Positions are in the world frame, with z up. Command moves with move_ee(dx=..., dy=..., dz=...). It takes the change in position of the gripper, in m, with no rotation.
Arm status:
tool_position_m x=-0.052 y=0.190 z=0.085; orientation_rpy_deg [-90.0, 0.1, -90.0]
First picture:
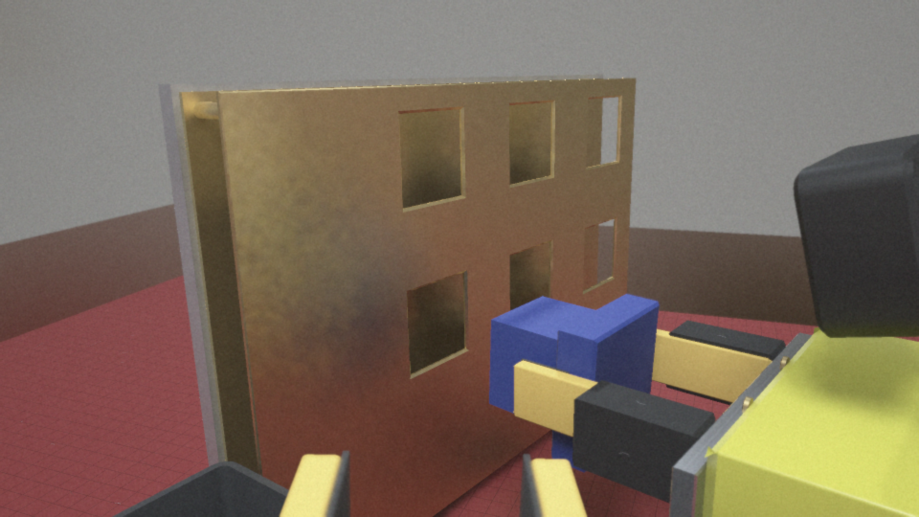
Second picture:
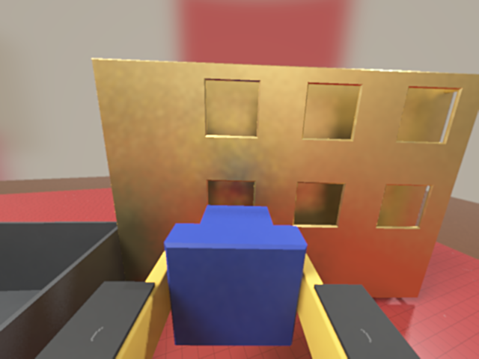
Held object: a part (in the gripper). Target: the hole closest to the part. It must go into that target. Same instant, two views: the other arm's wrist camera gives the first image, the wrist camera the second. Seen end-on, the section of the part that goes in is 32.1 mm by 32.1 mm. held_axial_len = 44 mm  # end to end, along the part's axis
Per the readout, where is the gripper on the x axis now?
-0.052

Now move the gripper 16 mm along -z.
move_ee(dx=0.000, dy=0.000, dz=-0.016)

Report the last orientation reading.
[-90.0, 0.1, -90.0]
